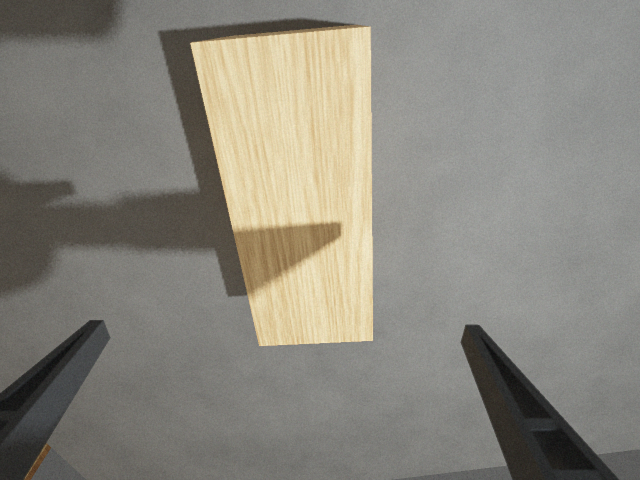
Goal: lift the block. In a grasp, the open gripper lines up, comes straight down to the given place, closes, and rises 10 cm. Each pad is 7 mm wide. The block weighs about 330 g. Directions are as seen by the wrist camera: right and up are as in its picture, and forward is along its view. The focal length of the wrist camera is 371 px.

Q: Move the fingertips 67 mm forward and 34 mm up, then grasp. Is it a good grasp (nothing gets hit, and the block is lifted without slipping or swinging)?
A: Yes.
